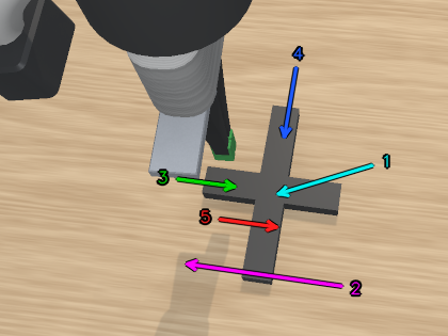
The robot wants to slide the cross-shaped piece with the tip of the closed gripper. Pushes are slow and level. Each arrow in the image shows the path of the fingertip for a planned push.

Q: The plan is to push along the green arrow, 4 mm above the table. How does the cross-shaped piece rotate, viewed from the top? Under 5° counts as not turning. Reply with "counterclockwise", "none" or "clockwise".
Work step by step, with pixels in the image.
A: The push goes from [177, 179] to [234, 186].
In the image, it goes mostly right.
The center of mass is at [272, 190].
The push's line passes through the center of mass.
Pushing right, through the center of mass, slides it with almost no turn.
Answer: none
